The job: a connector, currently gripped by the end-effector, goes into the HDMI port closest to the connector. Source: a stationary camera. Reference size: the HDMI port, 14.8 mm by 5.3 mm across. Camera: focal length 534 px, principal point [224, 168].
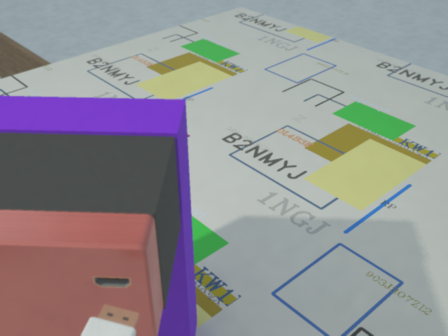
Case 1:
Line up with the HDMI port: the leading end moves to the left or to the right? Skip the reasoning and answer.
Left
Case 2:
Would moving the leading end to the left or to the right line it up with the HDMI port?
Left
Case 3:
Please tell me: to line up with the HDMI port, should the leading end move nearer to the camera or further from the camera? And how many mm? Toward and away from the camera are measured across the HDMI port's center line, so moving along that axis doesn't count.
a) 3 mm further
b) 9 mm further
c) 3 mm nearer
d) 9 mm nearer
a
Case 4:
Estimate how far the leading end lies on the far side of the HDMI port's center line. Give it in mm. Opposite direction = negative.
-3
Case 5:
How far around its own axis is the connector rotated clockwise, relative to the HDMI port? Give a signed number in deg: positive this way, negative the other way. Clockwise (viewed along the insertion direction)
8
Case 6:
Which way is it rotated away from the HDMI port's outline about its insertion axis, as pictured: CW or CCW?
CW
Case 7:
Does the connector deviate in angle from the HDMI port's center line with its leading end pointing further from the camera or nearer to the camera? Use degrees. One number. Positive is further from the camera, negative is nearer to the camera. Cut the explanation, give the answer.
-3
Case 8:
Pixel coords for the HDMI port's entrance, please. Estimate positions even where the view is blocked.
[112, 282]
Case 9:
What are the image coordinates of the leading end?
[121, 311]
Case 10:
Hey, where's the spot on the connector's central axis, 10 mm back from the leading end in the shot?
[112, 332]
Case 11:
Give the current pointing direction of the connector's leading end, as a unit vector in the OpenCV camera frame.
[0.21, -0.55, 0.81]
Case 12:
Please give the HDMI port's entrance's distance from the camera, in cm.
23.0 cm
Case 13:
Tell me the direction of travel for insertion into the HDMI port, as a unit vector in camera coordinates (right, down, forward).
[0.05, -0.56, 0.82]
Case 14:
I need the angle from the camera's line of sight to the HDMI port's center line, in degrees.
48°
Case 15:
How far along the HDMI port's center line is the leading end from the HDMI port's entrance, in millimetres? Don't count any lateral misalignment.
16 mm
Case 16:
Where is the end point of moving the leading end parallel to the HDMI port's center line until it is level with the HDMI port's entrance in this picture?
[129, 281]
